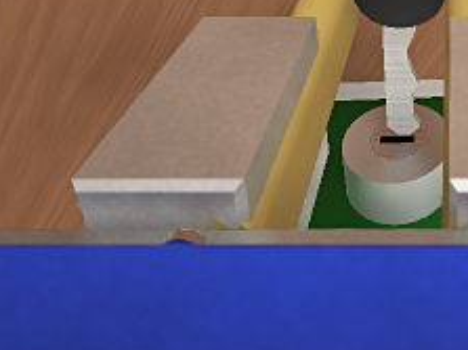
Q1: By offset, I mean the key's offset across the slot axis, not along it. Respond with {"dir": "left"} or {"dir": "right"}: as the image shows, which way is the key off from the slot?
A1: {"dir": "right"}
